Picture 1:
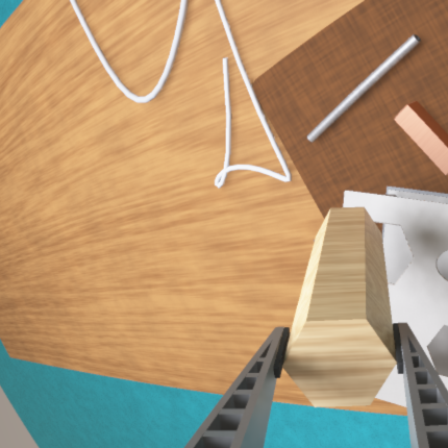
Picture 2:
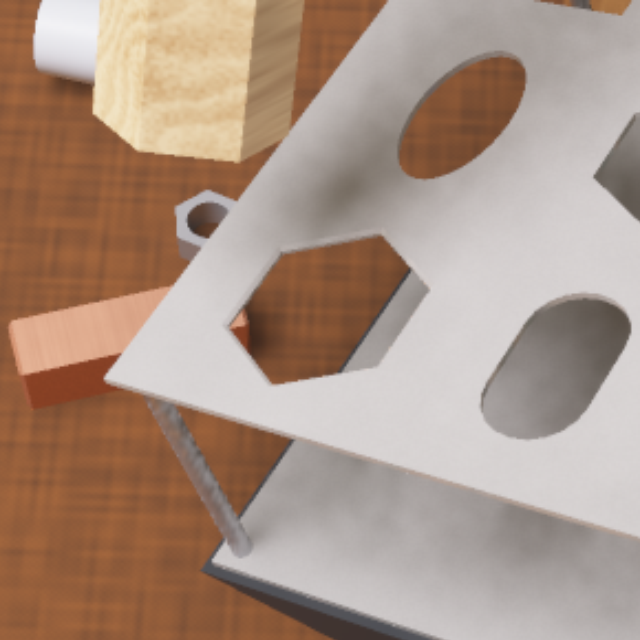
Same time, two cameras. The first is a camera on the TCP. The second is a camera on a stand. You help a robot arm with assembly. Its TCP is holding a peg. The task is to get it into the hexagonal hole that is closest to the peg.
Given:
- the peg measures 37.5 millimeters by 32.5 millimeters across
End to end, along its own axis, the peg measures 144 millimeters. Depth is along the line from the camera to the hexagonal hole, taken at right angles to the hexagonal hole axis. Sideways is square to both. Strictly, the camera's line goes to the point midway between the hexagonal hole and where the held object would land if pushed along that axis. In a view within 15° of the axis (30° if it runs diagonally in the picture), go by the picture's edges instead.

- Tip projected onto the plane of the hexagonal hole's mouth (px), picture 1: (385, 229)
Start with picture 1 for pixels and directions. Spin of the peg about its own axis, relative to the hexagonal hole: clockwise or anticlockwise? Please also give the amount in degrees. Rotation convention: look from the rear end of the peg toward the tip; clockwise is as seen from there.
Anticlockwise, 5°
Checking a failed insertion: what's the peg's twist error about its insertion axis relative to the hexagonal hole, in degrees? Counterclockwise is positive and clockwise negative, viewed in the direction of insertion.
5°
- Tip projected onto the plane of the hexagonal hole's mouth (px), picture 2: (268, 286)
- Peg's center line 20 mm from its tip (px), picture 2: (200, 24)
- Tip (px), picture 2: (191, 124)
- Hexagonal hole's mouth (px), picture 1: (382, 252)
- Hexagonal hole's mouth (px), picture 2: (326, 304)
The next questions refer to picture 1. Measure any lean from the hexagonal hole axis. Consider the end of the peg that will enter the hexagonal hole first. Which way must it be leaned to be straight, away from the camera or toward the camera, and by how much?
Toward the camera, 26°
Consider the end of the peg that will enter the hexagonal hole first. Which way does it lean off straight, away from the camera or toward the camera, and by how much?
Away from the camera, 26°
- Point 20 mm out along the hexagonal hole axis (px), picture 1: (367, 256)
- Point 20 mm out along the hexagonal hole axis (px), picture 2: (296, 237)
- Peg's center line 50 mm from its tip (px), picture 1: (346, 265)
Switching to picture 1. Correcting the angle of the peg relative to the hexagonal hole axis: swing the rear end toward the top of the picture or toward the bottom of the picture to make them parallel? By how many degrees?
Up, 18°
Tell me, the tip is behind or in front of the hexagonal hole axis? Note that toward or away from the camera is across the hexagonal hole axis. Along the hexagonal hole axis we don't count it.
In front
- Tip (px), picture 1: (348, 235)
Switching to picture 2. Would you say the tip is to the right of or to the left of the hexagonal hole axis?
Left
